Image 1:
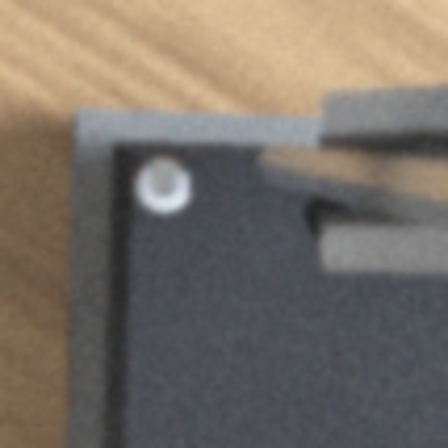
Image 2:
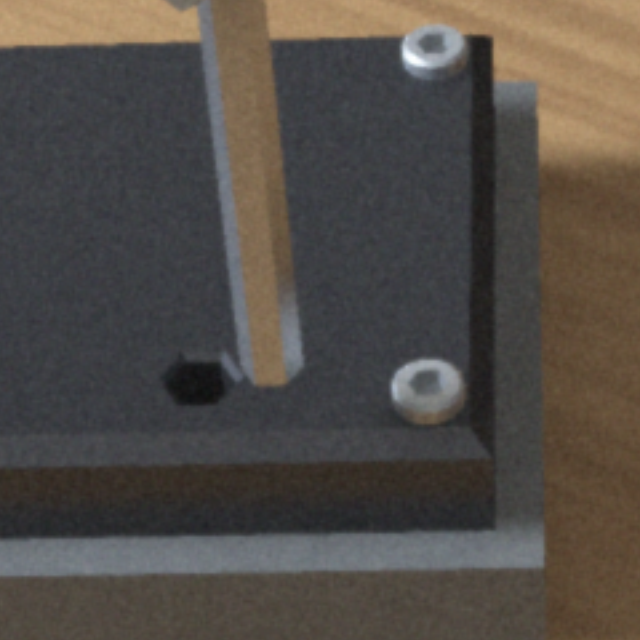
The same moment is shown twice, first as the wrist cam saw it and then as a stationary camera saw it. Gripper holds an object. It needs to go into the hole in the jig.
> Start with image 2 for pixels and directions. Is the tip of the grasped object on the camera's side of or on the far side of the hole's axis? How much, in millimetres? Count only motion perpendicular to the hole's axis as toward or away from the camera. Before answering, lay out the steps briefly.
Tip at (272, 369), hole at (201, 378)
Gap along the axis ≈ 7.0 mm
Pushed straight in, it lands at (279, 425)
Its miss has a component of 57.3 px towards the camera
Scale that way ≈ 8.3 px/mm
Offset = 57.3 / 8.3 = 6.9 mm
Final answer: 6.9 mm to the camera's side
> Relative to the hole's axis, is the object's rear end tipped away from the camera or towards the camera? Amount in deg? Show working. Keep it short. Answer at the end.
Tip at (272, 369)
30 mm back along its center line: (240, 85)
If it were straight, that would be at (239, 101)
The difference has a component of 17.1 px away from the camera
At about 8.49 px/mm, that's 17.1 / 8.49 = 2.0 mm
Its rear end leans asin(2.0 / 30) = 4° that way, so its tip points towards the camera
Final answer: 4° away
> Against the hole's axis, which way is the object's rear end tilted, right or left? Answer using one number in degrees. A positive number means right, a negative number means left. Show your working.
Tip at (272, 369)
30 mm back along its center line: (240, 85)
If it were straight, that would be at (239, 101)
The difference has a component of 2.8 px right
At about 12.89 px/mm, that's 2.8 / 12.89 = 0.2 mm
Its rear end leans asin(0.2 / 30) = 0° that way
Final answer: 0
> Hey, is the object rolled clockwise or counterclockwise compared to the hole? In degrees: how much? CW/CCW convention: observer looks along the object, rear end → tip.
2° counterclockwise
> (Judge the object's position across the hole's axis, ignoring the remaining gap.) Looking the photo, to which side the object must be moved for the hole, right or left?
Left
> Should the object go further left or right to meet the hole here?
left
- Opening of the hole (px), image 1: (326, 215)
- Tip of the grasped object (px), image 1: (279, 162)
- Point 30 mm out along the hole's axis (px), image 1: (384, 214)
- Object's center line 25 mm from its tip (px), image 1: (321, 170)
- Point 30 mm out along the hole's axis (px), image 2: (163, 121)
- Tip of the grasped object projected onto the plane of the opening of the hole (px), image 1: (269, 164)
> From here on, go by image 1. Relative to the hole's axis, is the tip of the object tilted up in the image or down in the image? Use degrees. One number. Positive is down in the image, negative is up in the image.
-4
